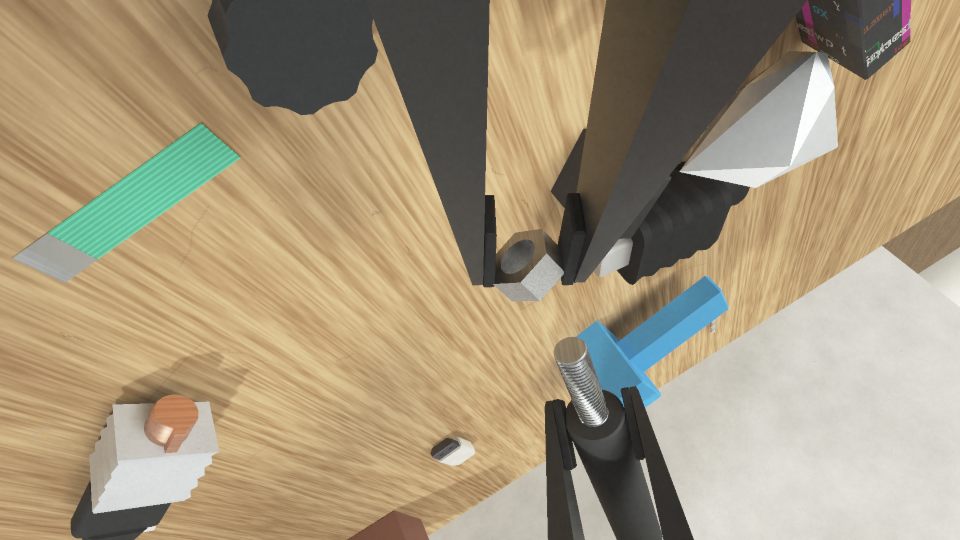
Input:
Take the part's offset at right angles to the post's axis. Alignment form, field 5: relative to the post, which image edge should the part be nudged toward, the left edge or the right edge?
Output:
Right edge
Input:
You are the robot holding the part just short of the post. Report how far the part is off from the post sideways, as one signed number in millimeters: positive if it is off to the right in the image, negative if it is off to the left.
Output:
-1.0 mm
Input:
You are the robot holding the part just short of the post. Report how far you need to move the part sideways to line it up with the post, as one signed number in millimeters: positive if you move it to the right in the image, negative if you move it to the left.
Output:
+1.0 mm
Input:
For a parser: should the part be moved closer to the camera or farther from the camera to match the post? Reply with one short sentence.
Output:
It should be moved closer to the camera.
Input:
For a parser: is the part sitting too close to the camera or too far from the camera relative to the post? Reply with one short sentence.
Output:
It is too far from the camera.
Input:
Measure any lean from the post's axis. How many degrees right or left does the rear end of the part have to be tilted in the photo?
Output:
19° right.
